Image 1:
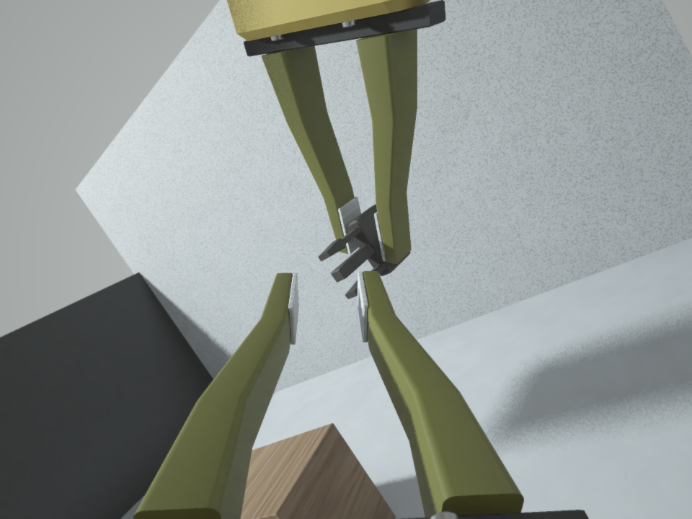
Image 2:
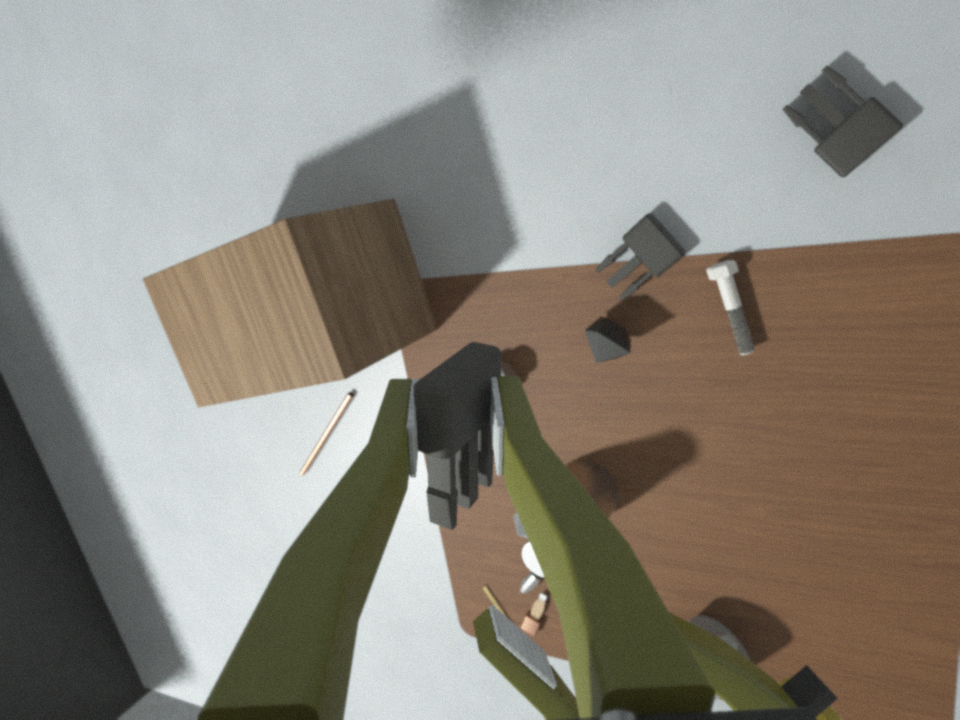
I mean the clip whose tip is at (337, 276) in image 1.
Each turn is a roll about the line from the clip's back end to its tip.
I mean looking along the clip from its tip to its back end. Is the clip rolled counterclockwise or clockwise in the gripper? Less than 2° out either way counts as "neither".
counterclockwise
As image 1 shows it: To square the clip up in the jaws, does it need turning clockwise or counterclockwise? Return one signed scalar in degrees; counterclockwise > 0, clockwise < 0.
-31
